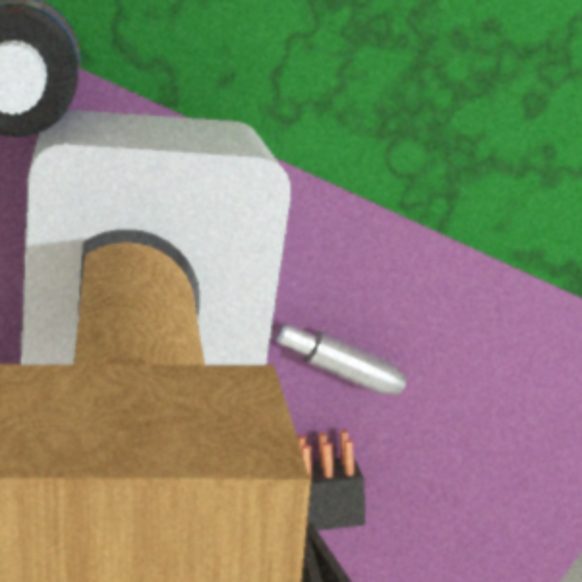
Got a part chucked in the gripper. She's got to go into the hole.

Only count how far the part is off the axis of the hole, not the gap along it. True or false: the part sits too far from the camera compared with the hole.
False

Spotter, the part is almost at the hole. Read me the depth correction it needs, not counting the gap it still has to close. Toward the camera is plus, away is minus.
-1.0 mm

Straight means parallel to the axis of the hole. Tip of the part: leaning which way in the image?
Right

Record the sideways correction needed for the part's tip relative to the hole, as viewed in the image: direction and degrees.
Left, 1.6°

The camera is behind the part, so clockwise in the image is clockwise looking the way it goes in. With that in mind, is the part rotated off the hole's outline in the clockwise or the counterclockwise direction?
It's rotated off in the counterclockwise direction.
